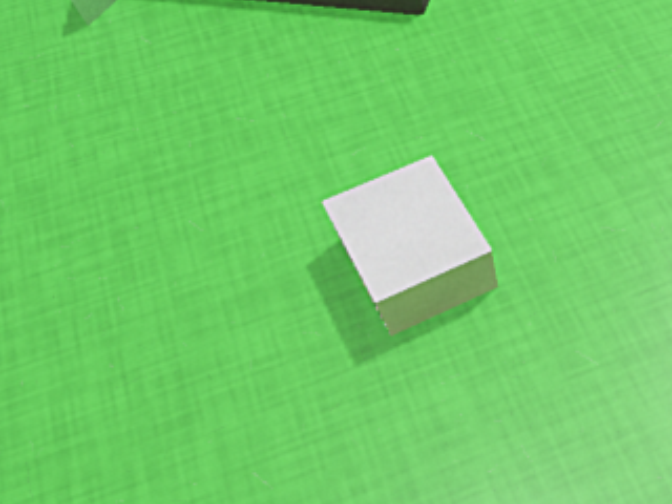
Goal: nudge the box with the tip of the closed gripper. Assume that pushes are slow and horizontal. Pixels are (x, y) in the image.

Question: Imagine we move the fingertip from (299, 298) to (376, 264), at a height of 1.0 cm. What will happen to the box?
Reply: It slides along with almost no turn.
